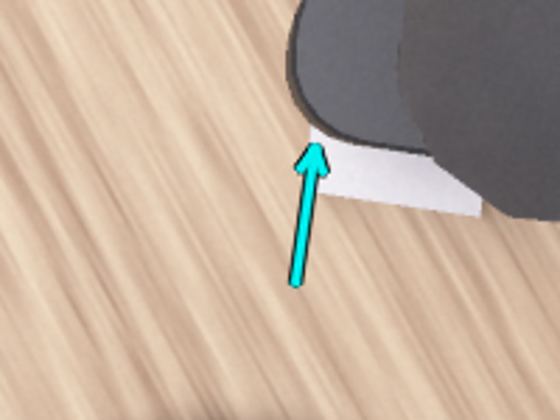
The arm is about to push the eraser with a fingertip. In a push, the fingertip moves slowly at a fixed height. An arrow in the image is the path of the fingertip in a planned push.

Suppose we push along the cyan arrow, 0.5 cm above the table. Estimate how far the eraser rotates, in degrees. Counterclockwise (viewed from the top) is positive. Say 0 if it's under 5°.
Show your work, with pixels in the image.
The push goes from (295, 282) to (315, 148).
In the image, it goes mostly up.
The center of mass is at (394, 167).
The push's line passes left of the center of mass.
Pushing up, left of the center of mass, turns it clockwise.
Answer: -34
